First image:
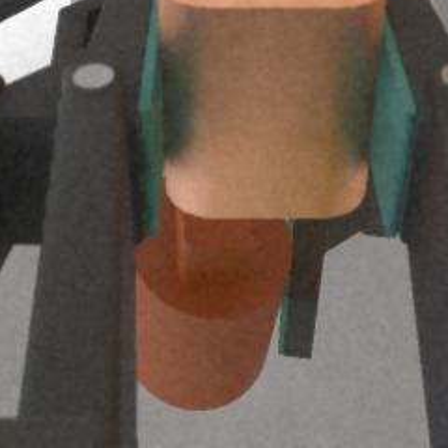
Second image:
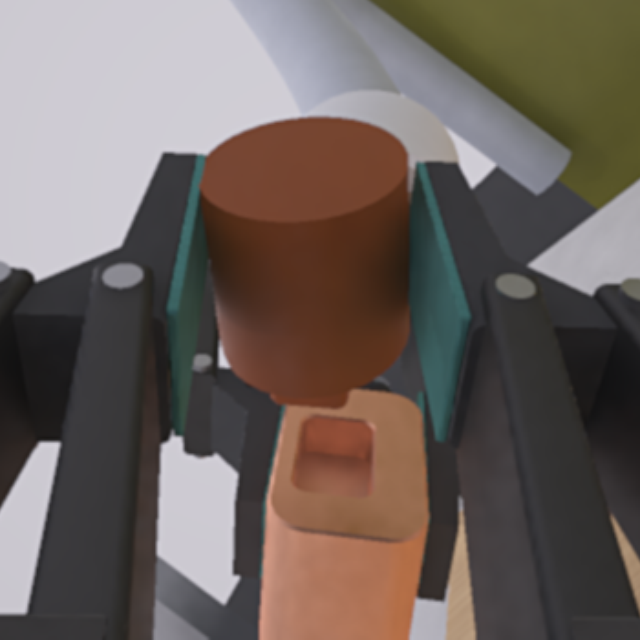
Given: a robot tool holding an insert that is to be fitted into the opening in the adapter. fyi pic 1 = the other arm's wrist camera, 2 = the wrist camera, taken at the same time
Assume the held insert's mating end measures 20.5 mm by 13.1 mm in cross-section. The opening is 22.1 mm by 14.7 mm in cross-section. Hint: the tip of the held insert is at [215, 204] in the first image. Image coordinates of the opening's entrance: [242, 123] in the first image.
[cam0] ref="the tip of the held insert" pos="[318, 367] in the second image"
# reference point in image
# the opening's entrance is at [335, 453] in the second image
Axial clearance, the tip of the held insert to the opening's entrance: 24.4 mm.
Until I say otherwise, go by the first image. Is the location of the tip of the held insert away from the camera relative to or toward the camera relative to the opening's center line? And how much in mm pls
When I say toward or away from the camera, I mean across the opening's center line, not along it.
away, 7.9 mm

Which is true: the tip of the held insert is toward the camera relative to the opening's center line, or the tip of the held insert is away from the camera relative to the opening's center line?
away

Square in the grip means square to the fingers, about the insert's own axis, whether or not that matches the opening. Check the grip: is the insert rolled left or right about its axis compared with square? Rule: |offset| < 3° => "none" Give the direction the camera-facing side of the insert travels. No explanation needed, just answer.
right

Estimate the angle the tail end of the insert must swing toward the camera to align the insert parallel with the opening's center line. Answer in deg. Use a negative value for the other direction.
7.4

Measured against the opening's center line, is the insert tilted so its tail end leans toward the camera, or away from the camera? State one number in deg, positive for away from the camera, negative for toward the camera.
7.4

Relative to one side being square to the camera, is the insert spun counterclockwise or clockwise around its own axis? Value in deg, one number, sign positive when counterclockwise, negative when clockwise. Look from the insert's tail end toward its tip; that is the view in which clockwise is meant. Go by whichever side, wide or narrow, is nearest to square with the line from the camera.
-11.7

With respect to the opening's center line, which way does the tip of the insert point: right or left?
right

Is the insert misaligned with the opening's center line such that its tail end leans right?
no

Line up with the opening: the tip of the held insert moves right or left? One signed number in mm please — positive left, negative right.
-4.5

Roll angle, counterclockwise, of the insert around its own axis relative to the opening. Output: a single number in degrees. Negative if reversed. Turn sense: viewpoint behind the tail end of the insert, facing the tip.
-5.2

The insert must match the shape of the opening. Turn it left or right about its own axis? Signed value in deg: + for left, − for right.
5.2
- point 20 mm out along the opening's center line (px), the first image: [241, 216]
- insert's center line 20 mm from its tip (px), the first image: [204, 270]
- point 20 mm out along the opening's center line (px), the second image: [344, 366]
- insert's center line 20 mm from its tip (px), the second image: [311, 273]
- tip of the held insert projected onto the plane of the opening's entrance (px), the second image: [309, 478]
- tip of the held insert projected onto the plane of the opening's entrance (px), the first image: [215, 95]

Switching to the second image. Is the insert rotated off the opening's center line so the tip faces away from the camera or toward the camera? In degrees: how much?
away, 7.4°

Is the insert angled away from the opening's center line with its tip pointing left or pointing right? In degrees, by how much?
right, 6.8°

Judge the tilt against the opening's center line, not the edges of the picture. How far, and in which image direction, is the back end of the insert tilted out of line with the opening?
6.8° to the left
